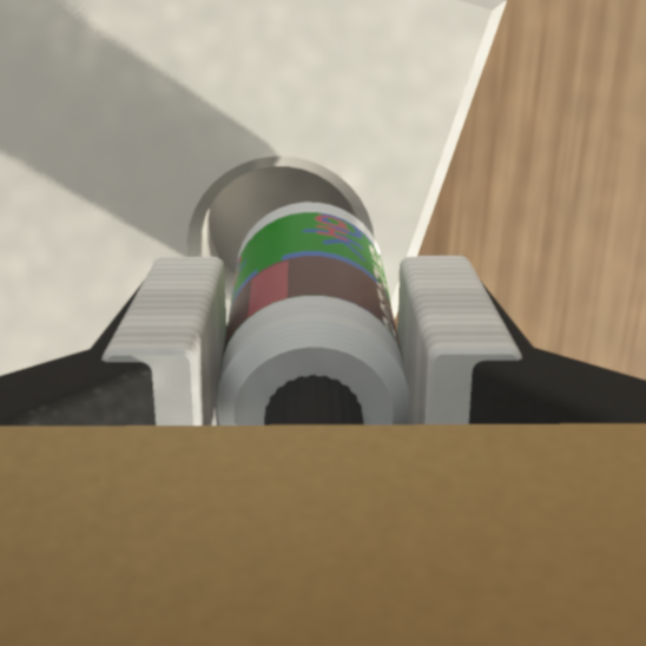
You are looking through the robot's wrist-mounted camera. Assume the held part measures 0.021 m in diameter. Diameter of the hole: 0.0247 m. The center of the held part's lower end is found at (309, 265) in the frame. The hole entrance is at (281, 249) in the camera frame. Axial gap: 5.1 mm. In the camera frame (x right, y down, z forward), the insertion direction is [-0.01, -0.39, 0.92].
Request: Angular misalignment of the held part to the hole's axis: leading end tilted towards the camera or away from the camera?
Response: Towards
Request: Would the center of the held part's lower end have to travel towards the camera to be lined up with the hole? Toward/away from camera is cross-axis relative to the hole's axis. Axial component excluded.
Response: Yes
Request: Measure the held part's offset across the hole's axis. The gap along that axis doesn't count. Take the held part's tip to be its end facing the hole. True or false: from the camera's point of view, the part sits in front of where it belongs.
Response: False
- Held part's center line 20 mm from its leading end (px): (311, 328)
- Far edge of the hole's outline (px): (278, 324)
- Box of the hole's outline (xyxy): [200, 169, 362, 324]
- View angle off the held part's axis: 23 degrees
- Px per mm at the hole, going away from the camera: 6.3
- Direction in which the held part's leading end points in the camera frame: [-0.02, -0.46, 0.89]
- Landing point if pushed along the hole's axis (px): (309, 254)
